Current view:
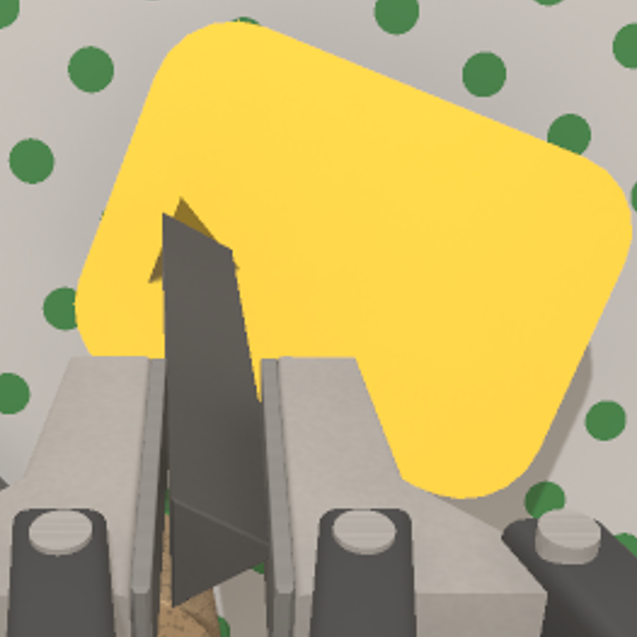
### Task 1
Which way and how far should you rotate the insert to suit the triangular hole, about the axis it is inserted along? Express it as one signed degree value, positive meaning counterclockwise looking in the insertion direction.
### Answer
-21°
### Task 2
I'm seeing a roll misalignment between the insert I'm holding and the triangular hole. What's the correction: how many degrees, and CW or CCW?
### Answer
21° CW
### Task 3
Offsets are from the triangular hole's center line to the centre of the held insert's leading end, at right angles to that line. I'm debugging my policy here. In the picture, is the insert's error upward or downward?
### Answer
Upward
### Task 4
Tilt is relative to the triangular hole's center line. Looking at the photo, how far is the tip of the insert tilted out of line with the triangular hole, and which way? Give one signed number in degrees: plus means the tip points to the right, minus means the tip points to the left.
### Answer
-2°
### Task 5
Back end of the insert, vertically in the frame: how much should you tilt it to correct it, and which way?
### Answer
11°, up
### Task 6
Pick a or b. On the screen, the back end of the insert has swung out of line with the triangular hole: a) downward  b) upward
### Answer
a
